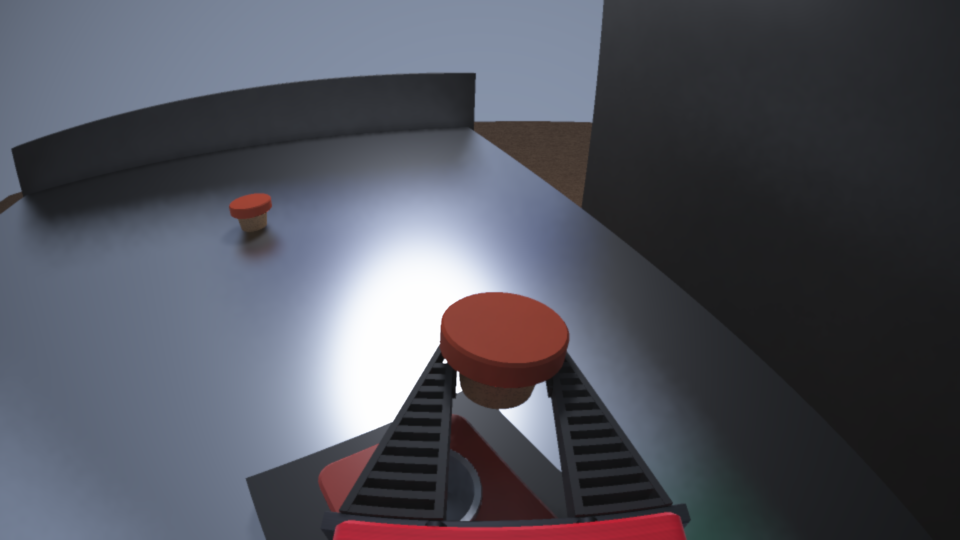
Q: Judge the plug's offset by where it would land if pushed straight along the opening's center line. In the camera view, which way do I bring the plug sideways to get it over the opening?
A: To the left

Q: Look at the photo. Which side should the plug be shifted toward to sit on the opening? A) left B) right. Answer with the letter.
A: A

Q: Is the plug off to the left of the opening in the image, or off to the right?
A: It's off to the right.

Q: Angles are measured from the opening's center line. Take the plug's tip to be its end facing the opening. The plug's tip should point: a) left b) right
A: b

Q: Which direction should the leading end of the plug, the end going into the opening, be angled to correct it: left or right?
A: right

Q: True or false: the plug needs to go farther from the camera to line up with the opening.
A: False

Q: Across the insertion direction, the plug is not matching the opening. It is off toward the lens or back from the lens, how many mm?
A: Back from the lens, 40.8 mm.

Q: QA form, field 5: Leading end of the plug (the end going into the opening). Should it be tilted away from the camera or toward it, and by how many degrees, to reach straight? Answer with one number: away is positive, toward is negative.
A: 3°

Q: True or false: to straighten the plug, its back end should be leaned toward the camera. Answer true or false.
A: true

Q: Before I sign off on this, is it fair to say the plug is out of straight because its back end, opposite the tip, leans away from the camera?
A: Yes
